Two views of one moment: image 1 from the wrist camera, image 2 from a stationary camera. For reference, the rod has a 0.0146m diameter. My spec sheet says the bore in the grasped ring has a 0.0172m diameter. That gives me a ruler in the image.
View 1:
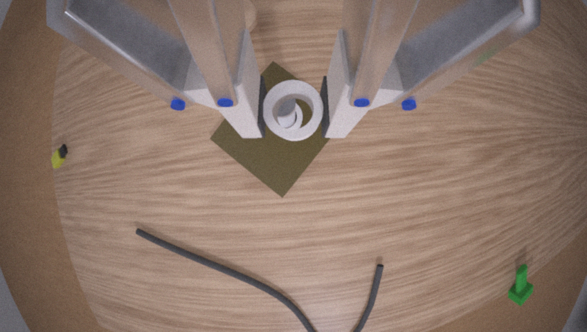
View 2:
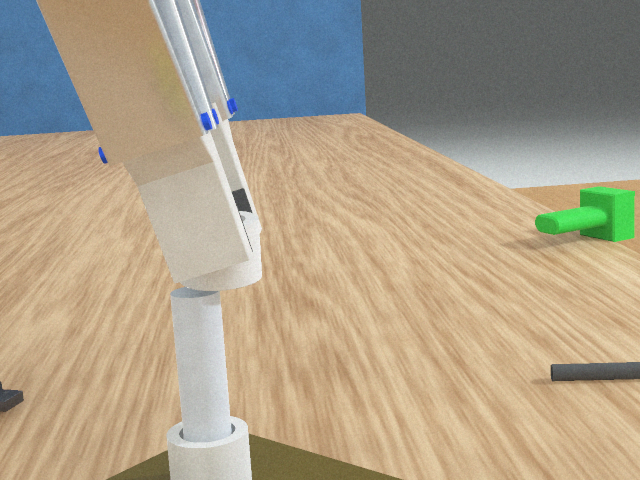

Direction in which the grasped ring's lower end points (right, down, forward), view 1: [0.06, -0.07, 1.00]
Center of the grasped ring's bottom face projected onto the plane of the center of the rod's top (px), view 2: (221, 284)
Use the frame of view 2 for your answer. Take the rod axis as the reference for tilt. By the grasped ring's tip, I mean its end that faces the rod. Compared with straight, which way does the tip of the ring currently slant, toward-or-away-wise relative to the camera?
Away from the camera
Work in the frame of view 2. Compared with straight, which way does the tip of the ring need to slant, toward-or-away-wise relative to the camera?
Toward the camera
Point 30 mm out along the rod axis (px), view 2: (186, 191)
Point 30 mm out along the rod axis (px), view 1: (276, 84)
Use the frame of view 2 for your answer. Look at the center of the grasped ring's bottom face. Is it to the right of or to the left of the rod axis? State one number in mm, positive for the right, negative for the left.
8.0
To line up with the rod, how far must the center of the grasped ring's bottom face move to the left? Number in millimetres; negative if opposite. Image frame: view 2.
8.0
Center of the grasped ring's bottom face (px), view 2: (221, 278)
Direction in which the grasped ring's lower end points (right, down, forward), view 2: [0.04, 0.97, 0.26]
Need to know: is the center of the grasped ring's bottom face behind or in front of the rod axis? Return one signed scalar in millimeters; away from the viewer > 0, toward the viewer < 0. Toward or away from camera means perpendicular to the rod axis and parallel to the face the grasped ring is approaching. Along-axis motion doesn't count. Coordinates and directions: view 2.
5.7
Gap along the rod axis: 1.8 mm
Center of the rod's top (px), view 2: (195, 291)
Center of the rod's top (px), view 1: (281, 102)
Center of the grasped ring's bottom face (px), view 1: (294, 115)
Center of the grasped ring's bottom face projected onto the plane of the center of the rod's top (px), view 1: (294, 116)
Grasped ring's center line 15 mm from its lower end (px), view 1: (293, 110)
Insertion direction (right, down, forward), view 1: [0.00, -0.05, 1.00]
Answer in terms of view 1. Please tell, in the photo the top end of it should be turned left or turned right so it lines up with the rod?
right
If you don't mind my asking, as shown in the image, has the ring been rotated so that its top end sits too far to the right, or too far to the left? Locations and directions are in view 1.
Its top end sits 3° too far to the left.
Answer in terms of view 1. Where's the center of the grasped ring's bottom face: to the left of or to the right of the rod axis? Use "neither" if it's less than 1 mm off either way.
Right
